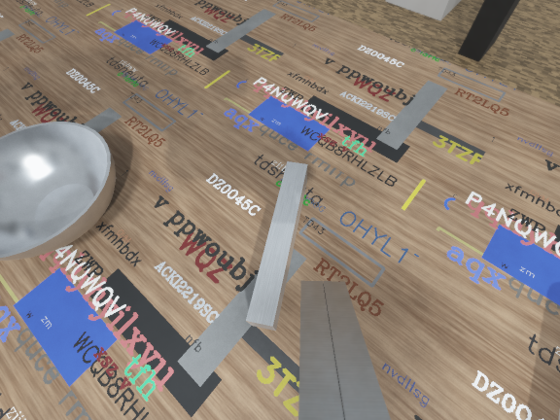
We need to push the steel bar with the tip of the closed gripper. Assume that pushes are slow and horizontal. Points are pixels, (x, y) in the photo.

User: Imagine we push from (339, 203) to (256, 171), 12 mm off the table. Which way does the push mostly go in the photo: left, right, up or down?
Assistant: left

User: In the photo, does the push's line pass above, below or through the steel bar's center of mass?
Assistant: Above it

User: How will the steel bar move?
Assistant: It slides, and turns counterclockwise by about 35° (seen from above).
